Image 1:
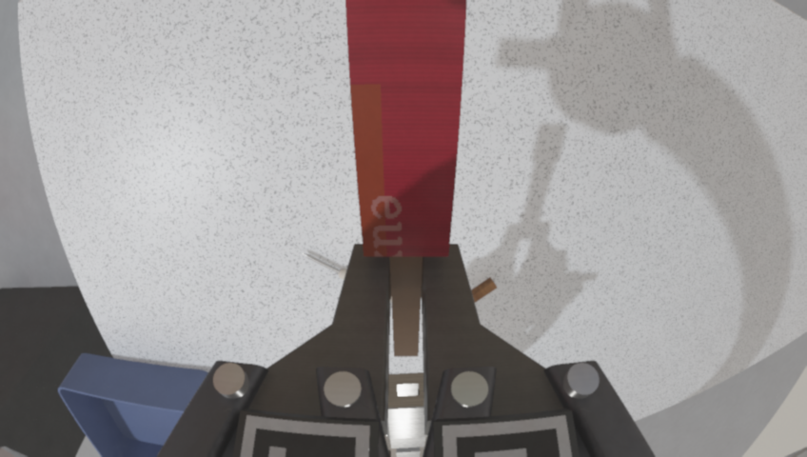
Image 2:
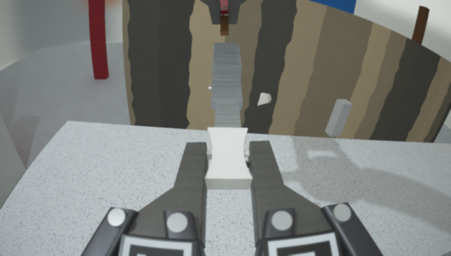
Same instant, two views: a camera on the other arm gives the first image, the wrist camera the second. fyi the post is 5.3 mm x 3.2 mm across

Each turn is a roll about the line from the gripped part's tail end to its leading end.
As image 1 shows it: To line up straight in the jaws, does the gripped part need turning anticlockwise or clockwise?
clockwise
